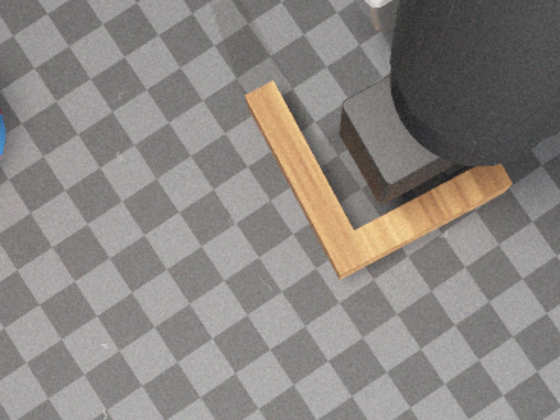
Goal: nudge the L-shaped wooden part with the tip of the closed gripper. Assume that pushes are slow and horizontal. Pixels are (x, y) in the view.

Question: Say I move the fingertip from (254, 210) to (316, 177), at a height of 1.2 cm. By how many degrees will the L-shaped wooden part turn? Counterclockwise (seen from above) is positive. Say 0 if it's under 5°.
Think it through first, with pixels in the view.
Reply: In the view, it goes mostly right.
The center of mass is at (361, 194).
The push's line passes above the center of mass.
Pushing right, above the center of mass, turns it clockwise.
Answer: -8
